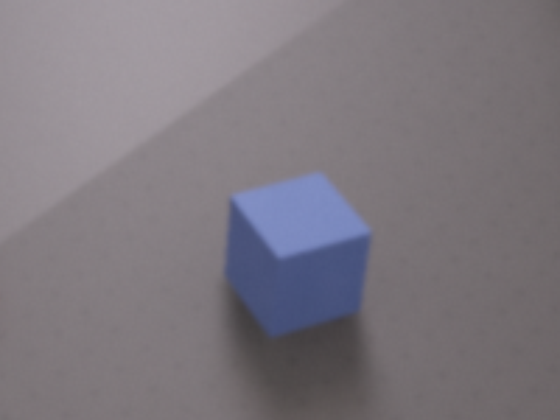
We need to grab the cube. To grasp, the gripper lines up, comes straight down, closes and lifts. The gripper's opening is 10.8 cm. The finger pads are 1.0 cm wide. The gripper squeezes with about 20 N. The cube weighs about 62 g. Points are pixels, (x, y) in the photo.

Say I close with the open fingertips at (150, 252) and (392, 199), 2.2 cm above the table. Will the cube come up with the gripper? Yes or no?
Yes
